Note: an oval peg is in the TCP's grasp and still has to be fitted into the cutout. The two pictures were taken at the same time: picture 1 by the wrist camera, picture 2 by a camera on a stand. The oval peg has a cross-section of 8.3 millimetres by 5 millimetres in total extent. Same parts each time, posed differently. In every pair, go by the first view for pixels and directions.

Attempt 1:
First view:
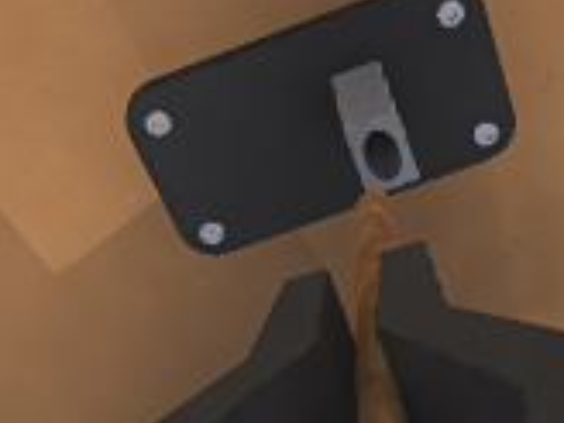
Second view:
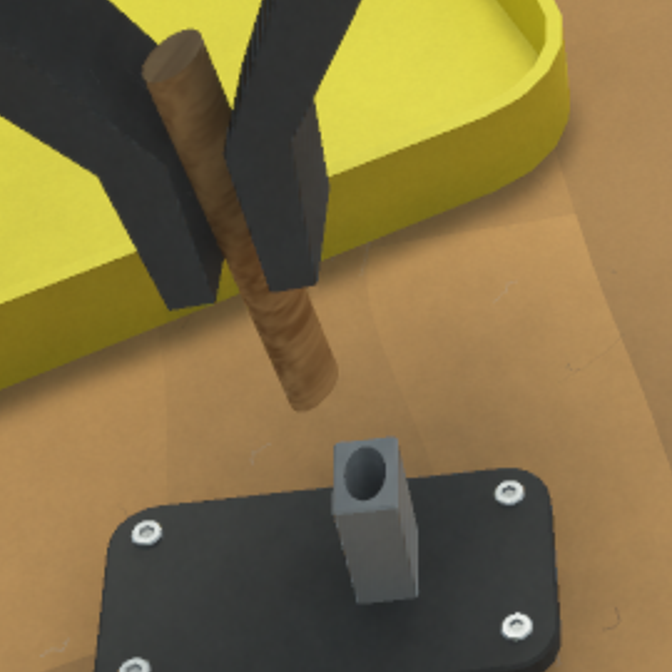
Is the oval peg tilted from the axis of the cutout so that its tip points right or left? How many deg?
right, 6 degrees
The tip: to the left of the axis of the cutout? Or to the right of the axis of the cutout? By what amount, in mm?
left, 4 mm
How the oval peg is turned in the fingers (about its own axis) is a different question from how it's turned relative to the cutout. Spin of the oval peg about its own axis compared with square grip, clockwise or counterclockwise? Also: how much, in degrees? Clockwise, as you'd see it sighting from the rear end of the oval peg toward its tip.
clockwise, 28 degrees

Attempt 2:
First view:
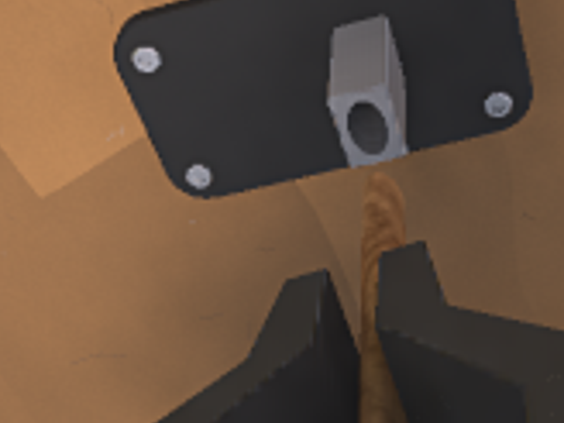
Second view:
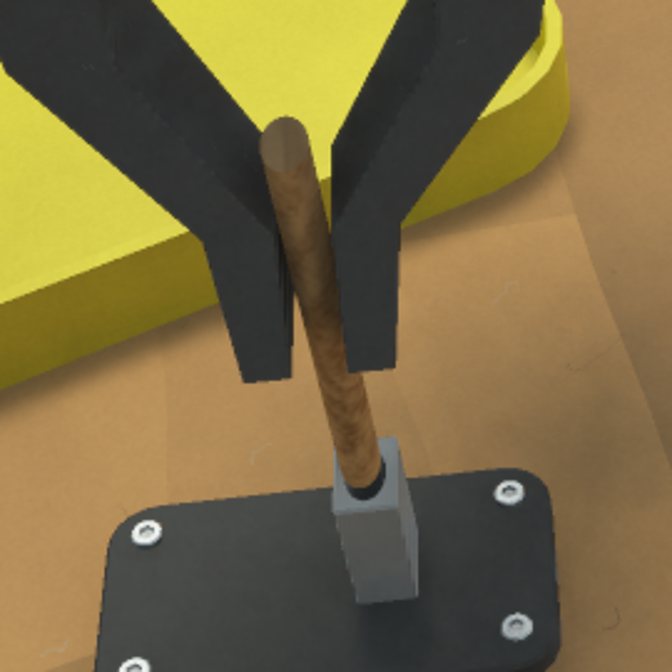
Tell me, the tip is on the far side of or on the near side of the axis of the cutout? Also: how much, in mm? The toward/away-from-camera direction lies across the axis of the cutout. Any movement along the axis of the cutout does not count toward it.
far side, 5 mm
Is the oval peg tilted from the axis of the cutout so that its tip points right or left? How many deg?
0 degrees
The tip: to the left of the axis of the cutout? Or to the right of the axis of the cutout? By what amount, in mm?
right, 2 mm
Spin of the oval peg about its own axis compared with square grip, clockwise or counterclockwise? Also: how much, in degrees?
0 degrees

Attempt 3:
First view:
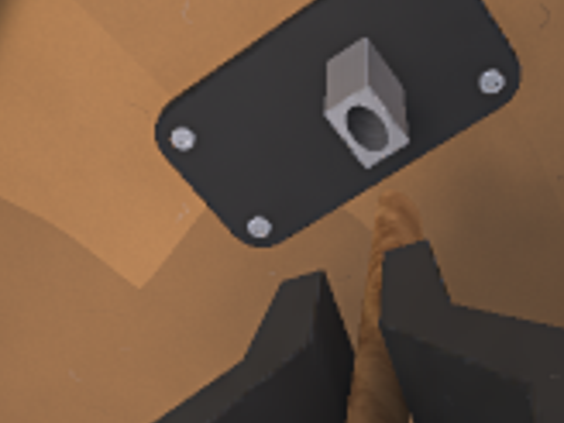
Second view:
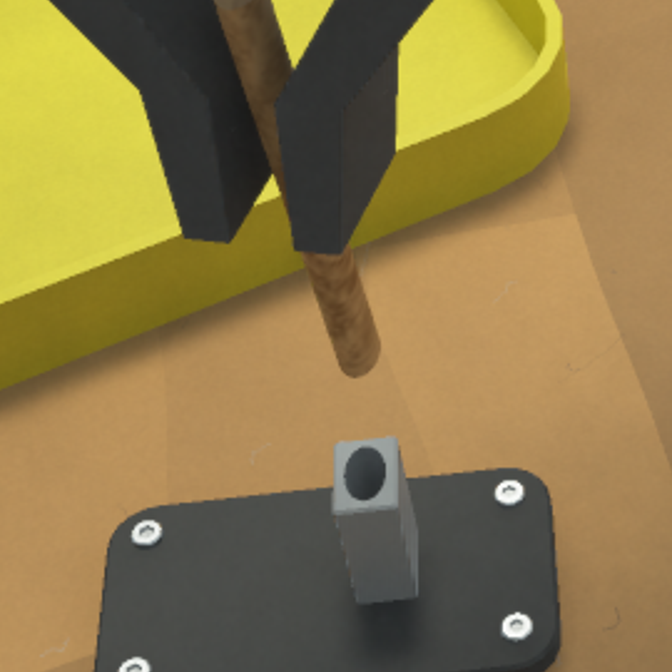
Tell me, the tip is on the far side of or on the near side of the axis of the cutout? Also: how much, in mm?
0 mm
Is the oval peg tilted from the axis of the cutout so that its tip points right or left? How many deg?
right, 5 degrees
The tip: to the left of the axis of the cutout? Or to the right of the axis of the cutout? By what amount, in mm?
right, 4 mm
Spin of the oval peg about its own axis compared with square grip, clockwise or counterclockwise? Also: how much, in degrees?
counterclockwise, 13 degrees
